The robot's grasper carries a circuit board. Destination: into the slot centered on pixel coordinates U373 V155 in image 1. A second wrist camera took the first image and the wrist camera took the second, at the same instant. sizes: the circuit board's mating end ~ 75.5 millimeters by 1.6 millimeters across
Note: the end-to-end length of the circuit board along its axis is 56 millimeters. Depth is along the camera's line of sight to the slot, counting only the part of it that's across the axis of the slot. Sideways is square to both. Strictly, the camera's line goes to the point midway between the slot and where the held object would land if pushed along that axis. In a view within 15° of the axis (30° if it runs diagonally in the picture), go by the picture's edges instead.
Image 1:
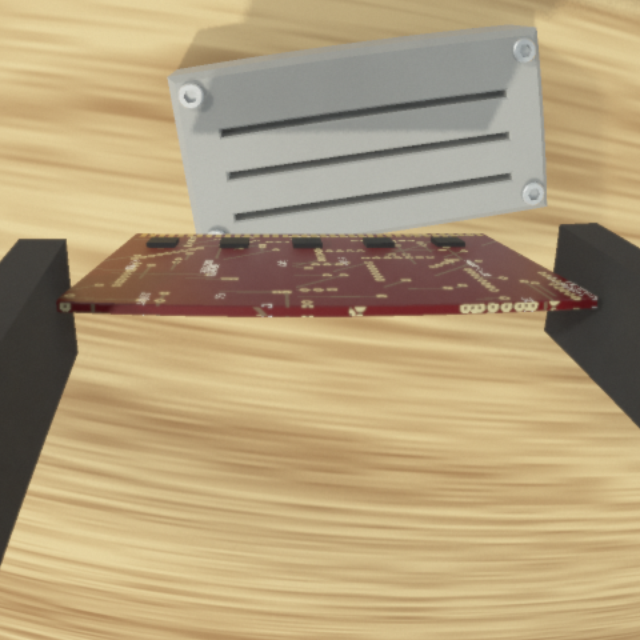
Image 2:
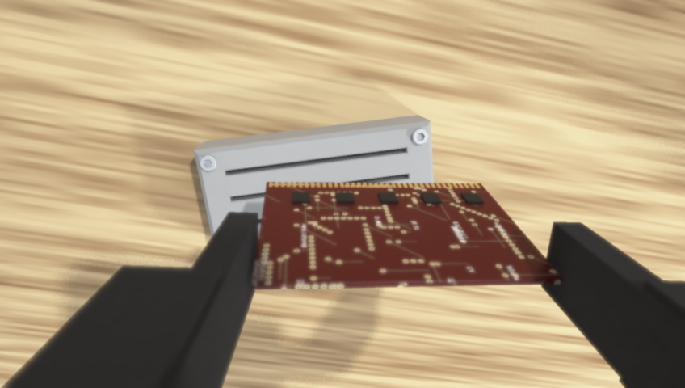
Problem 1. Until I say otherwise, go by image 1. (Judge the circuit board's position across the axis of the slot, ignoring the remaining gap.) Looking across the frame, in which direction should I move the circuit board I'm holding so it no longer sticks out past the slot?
To the right.
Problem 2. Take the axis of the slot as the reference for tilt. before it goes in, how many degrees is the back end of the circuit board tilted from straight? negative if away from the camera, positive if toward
+9°
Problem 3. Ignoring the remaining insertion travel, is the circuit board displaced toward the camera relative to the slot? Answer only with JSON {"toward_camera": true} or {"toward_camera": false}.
{"toward_camera": false}
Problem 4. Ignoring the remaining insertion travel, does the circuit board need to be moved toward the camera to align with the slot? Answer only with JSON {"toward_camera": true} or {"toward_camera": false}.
{"toward_camera": true}
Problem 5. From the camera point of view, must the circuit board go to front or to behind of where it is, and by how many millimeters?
To front, 1.6 mm
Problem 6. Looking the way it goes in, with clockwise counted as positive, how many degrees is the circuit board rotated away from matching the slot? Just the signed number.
+8
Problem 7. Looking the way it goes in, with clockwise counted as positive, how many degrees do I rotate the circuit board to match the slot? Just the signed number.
-8
